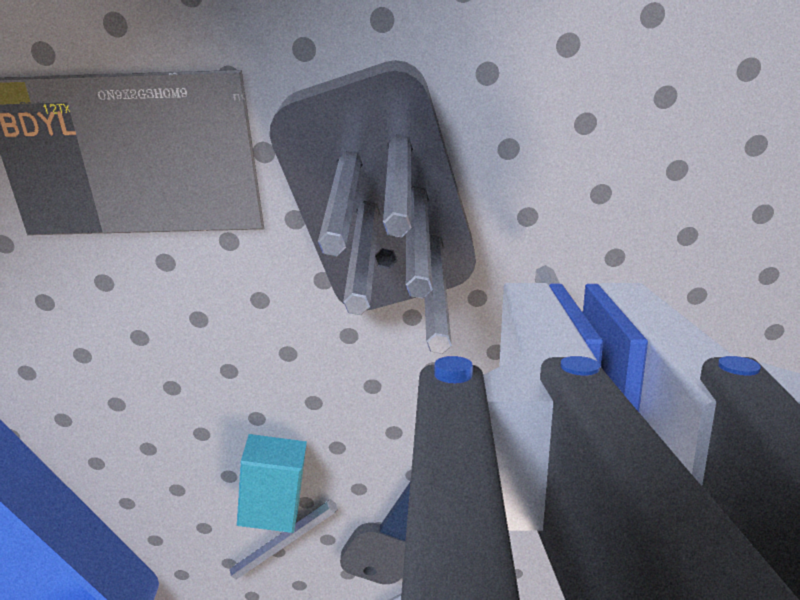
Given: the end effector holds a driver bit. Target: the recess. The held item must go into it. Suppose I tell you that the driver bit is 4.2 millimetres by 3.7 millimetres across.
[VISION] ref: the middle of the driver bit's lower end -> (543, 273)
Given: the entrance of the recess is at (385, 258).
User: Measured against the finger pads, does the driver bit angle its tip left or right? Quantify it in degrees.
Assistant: 1 degree left

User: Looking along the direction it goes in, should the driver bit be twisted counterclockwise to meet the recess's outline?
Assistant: Yes.

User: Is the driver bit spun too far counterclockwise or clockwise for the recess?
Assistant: Clockwise

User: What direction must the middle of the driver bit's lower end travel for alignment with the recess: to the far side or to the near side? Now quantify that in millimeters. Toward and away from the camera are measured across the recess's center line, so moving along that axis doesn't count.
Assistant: 9.2 mm to the near side

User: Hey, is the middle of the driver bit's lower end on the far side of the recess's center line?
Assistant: yes
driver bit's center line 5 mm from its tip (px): (548, 284)

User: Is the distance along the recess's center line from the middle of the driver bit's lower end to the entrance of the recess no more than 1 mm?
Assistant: yes
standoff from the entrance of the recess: 0.2 mm
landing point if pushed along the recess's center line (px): (543, 272)
